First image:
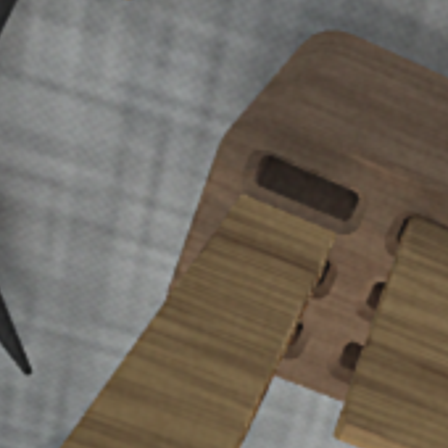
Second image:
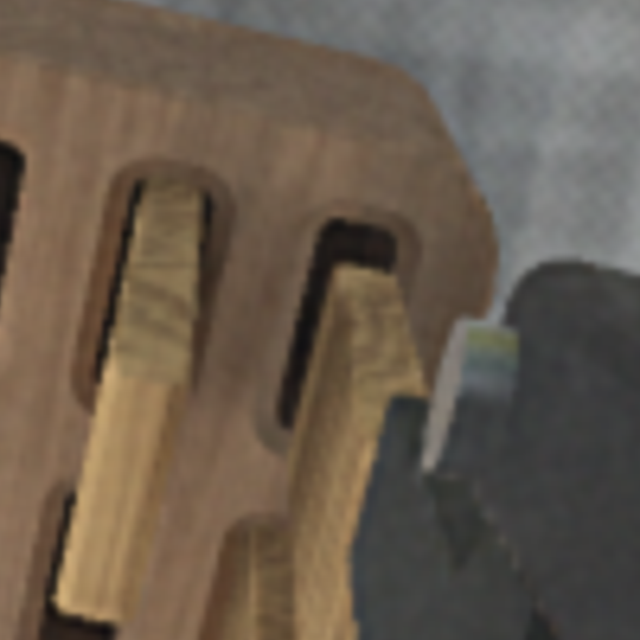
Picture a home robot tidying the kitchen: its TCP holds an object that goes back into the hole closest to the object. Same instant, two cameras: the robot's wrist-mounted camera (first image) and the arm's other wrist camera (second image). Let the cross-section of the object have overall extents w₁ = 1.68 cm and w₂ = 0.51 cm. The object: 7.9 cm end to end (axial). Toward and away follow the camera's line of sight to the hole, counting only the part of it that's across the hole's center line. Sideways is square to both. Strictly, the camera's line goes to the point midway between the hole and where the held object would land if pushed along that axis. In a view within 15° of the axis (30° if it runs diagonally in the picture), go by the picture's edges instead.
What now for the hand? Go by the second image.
It's lined up and straight, so guide it straight in.

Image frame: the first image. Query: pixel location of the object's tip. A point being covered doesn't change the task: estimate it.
(286,223)

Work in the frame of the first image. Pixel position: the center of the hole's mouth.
(304,193)

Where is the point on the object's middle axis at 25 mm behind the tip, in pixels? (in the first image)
(237,307)

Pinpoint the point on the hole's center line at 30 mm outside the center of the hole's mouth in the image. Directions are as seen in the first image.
(250,284)

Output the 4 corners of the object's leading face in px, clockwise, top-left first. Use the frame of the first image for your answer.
(246,197), (332,233), (325,248), (240,213)

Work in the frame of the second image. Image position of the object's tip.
(340,370)

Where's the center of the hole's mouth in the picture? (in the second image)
(336,336)

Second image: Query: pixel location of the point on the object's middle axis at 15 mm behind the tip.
(349,426)

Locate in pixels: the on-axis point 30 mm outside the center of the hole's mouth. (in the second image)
(353,445)

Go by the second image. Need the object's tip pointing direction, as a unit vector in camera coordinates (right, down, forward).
[-0.01, -0.35, 0.94]

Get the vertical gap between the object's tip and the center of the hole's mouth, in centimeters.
1.1

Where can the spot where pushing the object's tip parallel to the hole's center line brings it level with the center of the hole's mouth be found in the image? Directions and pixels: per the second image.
(335,335)

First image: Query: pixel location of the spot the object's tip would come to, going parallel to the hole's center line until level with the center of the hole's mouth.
(303,193)
